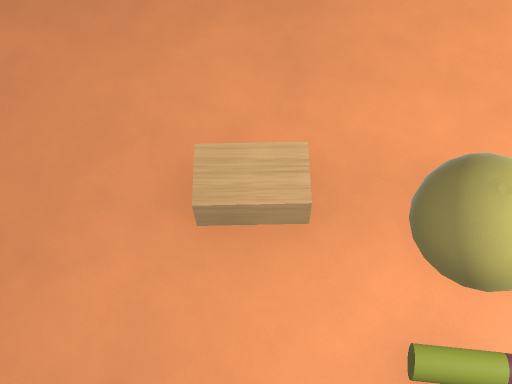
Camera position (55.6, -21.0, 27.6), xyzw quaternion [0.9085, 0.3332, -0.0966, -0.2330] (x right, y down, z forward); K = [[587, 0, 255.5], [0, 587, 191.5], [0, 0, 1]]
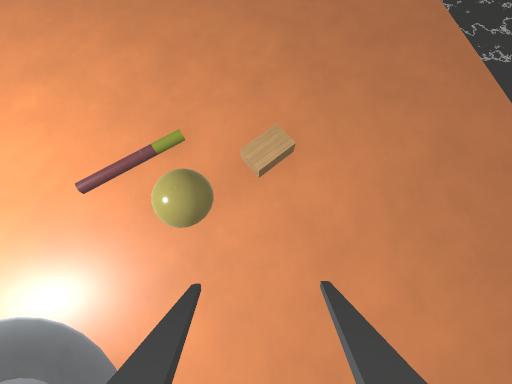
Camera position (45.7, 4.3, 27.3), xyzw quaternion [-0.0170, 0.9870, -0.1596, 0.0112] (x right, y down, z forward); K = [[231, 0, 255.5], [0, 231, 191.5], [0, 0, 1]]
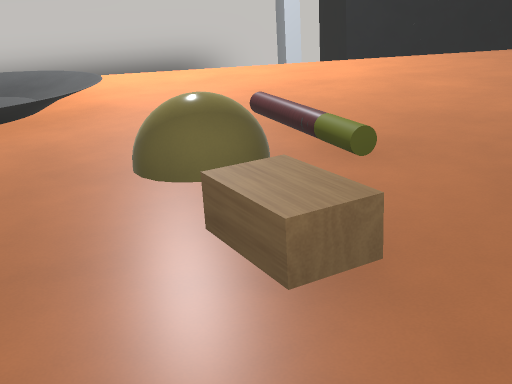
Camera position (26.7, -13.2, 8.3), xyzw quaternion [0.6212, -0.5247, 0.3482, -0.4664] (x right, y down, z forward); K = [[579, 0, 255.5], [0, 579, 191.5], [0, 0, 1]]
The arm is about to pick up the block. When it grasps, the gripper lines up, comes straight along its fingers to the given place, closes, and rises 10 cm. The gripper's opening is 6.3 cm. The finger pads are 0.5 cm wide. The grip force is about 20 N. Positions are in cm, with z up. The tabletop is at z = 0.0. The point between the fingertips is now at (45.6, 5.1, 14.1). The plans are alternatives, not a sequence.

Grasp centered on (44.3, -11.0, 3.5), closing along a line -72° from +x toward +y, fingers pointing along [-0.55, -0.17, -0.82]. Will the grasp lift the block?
No

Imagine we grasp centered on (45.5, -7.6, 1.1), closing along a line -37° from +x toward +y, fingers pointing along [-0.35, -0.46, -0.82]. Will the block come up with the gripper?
No

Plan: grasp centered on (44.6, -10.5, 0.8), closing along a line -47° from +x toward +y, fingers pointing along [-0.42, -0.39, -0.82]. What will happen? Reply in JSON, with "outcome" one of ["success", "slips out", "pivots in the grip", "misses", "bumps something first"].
{"outcome": "success"}

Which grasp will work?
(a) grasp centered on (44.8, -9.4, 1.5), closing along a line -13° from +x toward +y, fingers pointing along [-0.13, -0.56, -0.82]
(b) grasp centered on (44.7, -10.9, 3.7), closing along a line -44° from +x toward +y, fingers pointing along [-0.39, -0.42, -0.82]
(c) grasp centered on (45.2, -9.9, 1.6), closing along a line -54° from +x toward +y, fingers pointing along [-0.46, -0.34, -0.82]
(c)

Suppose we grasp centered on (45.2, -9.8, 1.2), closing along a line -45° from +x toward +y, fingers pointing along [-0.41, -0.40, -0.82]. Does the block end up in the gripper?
Yes.

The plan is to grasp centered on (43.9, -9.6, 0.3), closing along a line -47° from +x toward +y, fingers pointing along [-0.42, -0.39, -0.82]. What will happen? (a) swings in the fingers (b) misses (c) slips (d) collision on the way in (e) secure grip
e

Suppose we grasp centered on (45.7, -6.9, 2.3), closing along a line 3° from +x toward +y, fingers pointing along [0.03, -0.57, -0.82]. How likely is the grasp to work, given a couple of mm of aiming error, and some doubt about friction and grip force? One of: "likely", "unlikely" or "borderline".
unlikely

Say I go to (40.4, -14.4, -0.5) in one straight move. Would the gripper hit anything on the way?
Yes.

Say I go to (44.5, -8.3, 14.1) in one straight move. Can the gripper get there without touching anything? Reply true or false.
true

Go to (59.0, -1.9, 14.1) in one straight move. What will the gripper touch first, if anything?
Nothing
